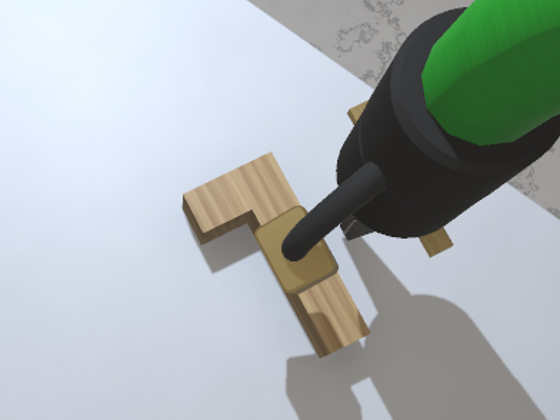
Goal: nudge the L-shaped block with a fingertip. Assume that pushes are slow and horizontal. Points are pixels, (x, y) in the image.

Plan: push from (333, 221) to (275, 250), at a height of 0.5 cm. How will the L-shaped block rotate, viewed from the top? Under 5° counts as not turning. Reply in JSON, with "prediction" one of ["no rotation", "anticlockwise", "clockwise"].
{"prediction": "no rotation"}
